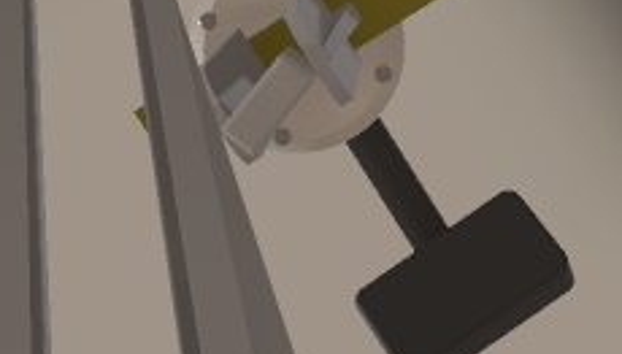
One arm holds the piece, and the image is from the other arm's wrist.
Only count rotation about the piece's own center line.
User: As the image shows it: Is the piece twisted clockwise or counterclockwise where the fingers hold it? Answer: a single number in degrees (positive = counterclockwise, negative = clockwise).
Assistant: 19

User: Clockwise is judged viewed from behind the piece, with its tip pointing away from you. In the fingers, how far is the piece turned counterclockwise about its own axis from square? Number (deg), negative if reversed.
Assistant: -19

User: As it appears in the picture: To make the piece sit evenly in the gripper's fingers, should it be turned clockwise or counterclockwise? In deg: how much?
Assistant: 19° clockwise
